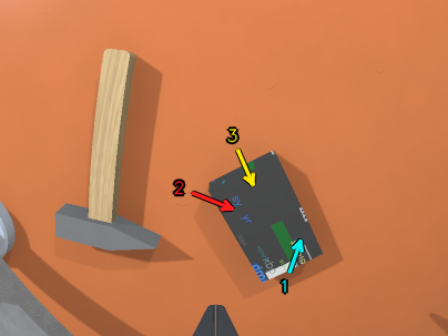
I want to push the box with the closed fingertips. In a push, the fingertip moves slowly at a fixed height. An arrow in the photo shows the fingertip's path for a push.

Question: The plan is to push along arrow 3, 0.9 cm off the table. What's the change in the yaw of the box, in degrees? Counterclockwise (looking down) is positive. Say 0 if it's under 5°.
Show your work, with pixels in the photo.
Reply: The push goes from (238, 150) to (252, 184).
In the photo, it goes mostly down.
The center of mass is at (267, 219).
The push's line passes through the center of mass.
Pushing down, through the center of mass, slides it with almost no turn.
Answer: 0
